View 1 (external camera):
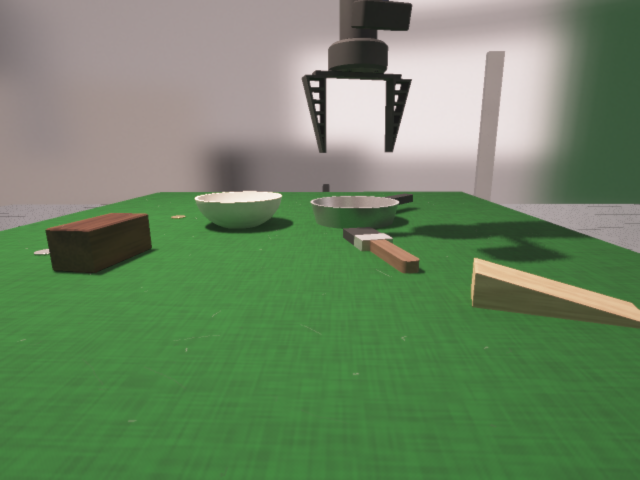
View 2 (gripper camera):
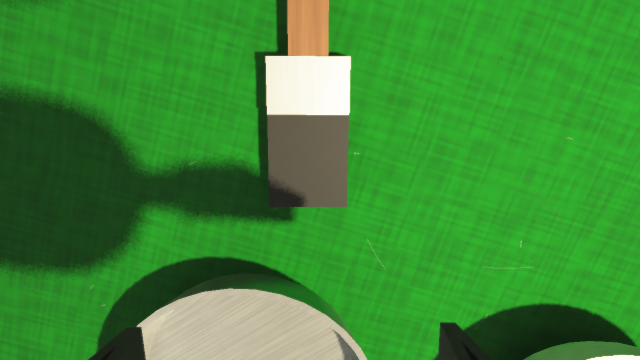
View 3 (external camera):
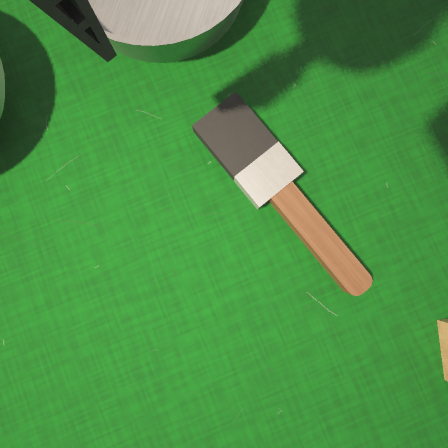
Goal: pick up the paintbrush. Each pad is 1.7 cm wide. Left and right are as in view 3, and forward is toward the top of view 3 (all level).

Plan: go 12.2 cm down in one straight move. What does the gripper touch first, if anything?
The table
